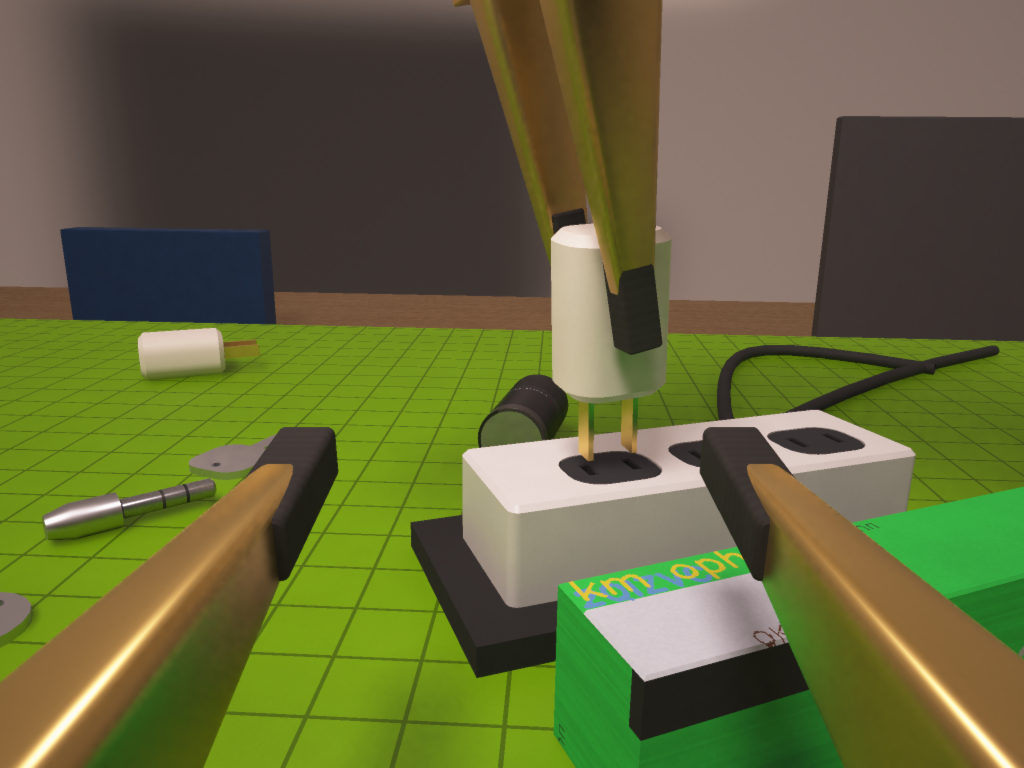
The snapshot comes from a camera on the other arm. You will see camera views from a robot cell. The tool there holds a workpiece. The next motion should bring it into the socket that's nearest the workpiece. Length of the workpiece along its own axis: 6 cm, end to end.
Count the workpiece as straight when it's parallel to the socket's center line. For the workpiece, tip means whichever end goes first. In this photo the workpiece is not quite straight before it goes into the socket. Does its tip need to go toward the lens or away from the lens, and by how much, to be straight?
Toward the lens, 4°

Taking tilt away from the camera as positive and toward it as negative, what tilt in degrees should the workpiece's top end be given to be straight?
+4°

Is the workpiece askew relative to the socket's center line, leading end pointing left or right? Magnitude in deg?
right, 2 degrees

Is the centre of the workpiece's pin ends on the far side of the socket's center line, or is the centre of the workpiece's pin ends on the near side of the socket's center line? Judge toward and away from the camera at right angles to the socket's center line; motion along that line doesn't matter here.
far side

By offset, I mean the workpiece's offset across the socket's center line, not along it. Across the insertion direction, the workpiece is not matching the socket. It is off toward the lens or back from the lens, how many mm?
Back from the lens, 2 mm.

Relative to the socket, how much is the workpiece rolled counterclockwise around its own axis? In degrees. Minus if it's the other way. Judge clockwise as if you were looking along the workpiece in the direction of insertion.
0

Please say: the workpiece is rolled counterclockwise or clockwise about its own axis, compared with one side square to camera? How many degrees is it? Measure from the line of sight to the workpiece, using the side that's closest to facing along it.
counterclockwise, 27 degrees
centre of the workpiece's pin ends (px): (607, 453)
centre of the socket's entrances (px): (610, 466)
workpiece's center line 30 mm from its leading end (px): (609, 346)
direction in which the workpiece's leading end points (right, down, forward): [0.03, 0.94, 0.34]
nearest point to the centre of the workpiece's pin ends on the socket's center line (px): (610, 456)
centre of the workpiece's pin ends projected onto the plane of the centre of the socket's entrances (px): (606, 464)
